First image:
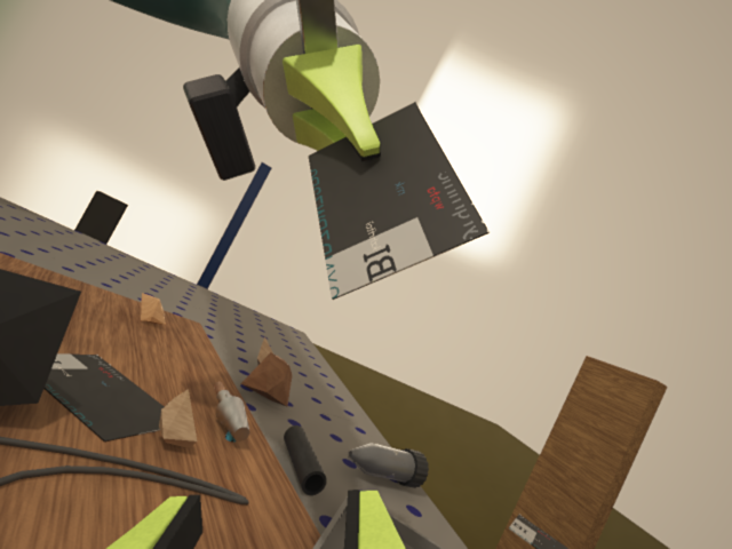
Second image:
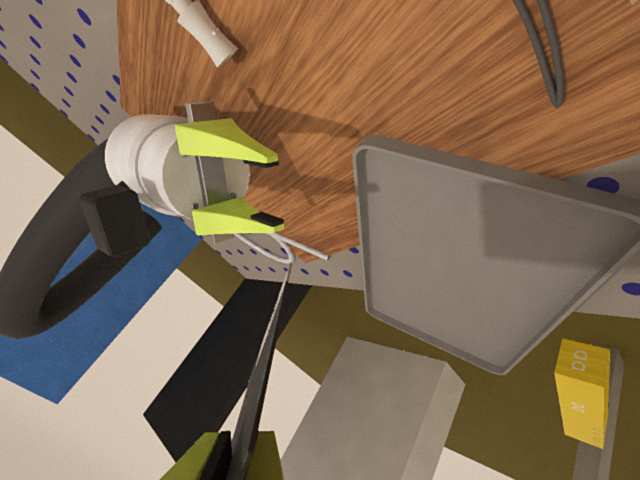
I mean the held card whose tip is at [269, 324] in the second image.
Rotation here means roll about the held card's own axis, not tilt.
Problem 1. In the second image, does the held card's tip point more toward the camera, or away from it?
away
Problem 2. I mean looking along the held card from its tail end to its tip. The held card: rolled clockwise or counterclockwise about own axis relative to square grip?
clockwise
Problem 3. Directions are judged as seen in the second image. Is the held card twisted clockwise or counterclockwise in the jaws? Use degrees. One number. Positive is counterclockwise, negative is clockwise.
-21
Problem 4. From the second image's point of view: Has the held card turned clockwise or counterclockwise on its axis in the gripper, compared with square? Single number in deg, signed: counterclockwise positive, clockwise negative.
-21
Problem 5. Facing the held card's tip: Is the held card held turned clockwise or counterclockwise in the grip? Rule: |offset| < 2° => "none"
counterclockwise
